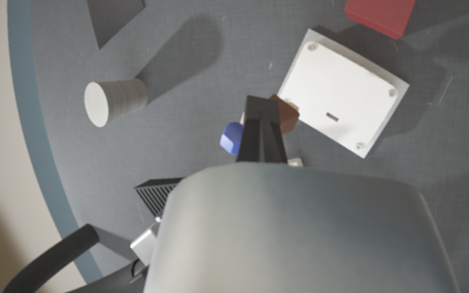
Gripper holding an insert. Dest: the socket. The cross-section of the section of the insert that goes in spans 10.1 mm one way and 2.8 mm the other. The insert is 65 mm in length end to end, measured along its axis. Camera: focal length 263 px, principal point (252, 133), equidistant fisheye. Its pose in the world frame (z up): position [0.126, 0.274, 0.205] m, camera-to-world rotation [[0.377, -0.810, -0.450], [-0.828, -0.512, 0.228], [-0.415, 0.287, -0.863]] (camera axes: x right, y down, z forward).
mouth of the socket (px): (332, 117)
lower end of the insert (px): (295, 105)
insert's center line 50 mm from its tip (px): (245, 133)
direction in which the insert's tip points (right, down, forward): [0.65, -0.37, 0.67]
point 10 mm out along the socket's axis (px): (330, 120)
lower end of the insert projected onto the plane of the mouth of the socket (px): (304, 99)
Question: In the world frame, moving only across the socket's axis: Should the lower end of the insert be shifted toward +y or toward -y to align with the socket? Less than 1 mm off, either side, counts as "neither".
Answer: -y
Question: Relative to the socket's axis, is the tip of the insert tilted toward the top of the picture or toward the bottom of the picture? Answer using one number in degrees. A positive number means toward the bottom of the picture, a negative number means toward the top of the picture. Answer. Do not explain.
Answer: -8.1
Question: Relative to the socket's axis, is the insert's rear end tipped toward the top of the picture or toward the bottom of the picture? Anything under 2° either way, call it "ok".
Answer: down
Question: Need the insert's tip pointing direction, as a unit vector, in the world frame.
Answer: [0.24, -0.19, -0.95]
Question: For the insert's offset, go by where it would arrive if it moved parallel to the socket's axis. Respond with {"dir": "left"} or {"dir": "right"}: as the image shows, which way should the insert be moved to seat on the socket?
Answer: {"dir": "right"}
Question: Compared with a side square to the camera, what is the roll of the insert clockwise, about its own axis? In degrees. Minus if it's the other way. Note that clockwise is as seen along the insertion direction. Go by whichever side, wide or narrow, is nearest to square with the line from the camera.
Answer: -29.0
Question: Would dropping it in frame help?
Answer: Yes
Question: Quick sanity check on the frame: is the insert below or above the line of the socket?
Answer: Above
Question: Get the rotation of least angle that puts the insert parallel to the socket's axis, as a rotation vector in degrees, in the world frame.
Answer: [11, 14, 0]
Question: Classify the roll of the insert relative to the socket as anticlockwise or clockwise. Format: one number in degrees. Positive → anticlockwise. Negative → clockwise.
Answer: -2.7
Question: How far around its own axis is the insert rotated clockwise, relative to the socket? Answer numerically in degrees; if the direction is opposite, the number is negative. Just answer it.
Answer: 2.7
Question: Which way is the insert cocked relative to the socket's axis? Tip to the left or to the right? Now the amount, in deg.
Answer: right, 16.1°
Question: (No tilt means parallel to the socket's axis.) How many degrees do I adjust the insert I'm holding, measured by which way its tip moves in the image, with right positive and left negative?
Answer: -16.1°
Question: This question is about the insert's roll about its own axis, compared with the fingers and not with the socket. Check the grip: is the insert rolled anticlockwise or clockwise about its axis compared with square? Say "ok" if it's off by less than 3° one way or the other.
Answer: clockwise
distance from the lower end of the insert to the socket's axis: 25.3 mm
